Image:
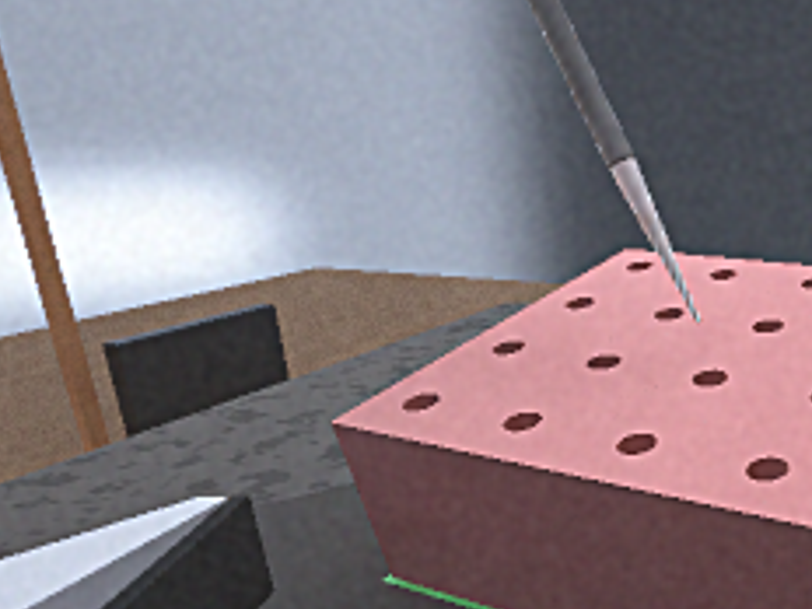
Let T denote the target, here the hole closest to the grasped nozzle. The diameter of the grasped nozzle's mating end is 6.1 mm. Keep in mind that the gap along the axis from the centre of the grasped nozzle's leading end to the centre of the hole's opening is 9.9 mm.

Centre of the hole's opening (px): [710, 378]
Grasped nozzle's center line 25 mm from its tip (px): [651, 225]
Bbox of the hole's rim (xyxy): [692, 370, 728, 386]
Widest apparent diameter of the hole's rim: 36 px
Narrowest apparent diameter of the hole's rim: 16 px
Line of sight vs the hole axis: 63°
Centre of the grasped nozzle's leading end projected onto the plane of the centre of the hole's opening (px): [704, 361]
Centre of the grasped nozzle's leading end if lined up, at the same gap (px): [704, 339]

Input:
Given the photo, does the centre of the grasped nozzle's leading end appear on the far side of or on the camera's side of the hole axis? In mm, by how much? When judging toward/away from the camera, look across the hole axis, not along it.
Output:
10 mm to the far side

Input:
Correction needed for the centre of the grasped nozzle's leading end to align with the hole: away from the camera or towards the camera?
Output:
Towards

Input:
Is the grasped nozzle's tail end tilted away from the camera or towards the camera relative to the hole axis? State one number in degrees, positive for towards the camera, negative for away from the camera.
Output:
-27

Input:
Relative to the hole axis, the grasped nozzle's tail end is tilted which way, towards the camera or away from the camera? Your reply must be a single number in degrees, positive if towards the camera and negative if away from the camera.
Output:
-27
